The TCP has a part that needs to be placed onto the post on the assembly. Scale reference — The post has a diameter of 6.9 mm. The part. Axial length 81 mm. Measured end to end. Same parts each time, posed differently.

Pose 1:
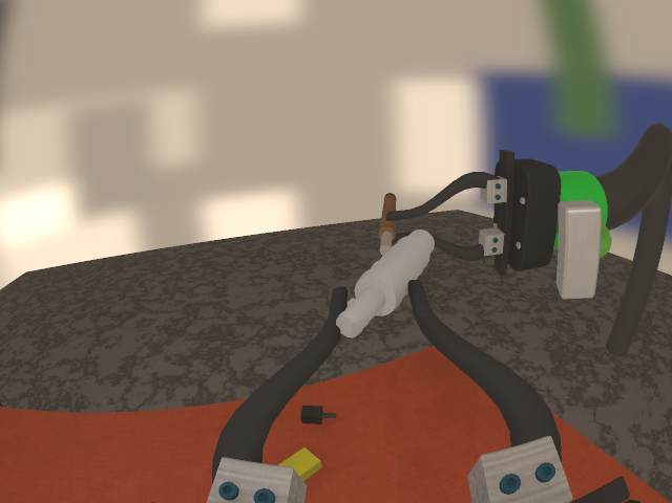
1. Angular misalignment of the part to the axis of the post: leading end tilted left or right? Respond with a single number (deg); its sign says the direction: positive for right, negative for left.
20
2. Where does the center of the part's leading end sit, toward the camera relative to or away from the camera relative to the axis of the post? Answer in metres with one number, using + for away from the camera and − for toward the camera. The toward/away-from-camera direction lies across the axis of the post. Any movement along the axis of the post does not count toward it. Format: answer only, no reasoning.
-0.0090
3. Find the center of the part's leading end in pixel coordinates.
[421, 242]
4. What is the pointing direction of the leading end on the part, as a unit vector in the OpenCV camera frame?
[0.54, -0.35, 0.76]

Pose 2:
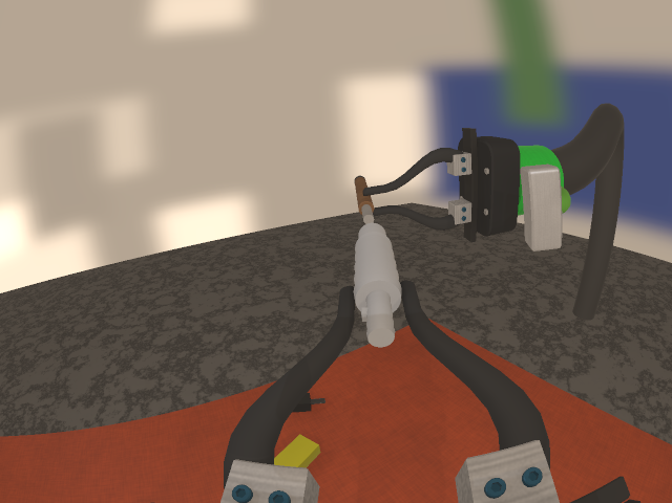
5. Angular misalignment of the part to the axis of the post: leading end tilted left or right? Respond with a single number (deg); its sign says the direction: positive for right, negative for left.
2
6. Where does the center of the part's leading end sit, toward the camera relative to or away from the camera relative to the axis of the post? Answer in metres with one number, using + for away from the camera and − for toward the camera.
0.0000
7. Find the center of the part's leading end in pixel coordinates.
[372, 235]
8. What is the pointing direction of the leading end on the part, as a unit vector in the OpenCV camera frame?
[0.09, -0.43, 0.90]

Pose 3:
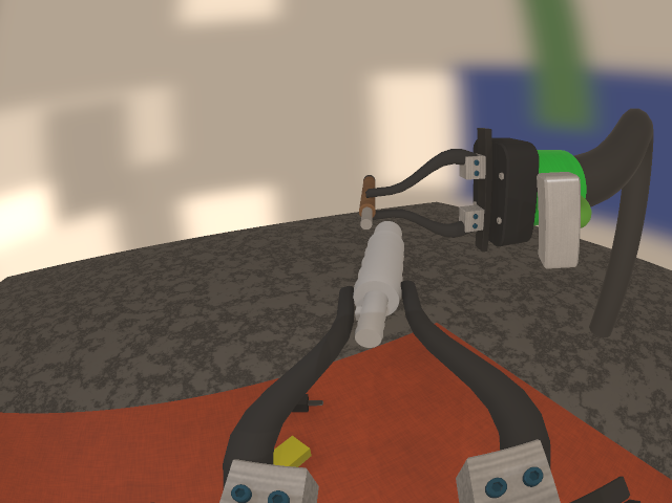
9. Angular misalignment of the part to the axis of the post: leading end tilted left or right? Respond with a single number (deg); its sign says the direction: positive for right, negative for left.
6
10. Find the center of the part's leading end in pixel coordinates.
[388, 233]
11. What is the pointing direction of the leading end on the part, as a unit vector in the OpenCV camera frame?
[0.24, -0.45, 0.86]
